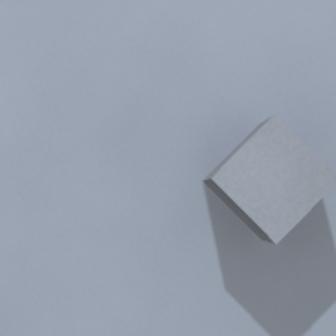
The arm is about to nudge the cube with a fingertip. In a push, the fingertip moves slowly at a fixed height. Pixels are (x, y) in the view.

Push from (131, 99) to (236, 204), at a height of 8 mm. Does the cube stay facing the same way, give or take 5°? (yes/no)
no
